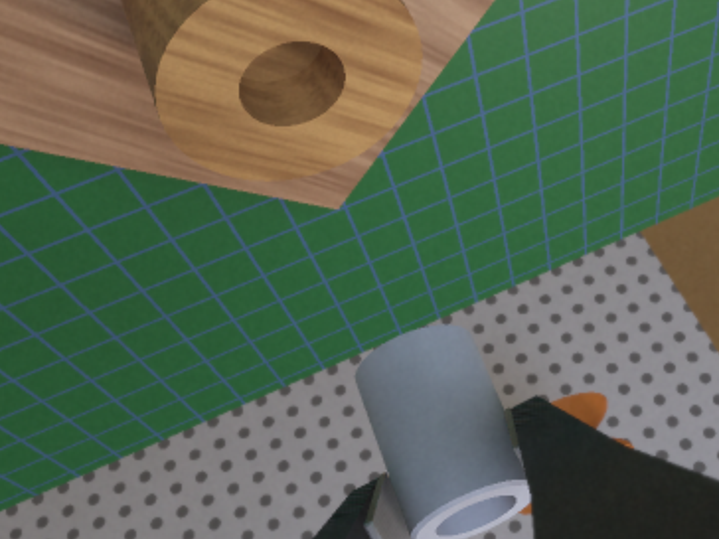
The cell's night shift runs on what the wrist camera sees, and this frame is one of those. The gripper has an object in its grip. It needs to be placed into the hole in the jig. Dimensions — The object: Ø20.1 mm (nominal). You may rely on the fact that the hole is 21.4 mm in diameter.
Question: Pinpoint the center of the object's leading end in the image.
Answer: (415, 360)

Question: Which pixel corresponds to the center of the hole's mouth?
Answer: (293, 85)

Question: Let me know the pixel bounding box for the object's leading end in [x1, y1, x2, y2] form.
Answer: [355, 324, 473, 393]

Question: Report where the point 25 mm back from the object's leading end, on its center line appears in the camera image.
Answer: (470, 500)

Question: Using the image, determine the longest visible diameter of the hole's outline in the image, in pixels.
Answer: 109 px

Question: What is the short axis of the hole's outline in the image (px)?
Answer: 82 px

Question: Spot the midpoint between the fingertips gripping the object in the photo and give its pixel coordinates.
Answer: (461, 471)

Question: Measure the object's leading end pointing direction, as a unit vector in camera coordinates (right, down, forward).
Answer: [-0.39, -0.81, 0.45]

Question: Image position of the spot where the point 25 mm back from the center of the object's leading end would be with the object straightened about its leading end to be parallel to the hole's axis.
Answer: (475, 495)

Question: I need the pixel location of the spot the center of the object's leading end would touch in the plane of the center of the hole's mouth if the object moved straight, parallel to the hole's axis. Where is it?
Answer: (291, 82)

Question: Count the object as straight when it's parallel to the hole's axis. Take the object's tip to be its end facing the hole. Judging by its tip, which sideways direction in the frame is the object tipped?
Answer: Right

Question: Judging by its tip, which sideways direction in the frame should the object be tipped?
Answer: Left

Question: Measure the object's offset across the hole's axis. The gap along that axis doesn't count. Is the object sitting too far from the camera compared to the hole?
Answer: No

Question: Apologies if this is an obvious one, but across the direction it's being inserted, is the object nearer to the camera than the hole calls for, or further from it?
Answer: nearer

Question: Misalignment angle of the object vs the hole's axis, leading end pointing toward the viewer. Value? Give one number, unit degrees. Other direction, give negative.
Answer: 2
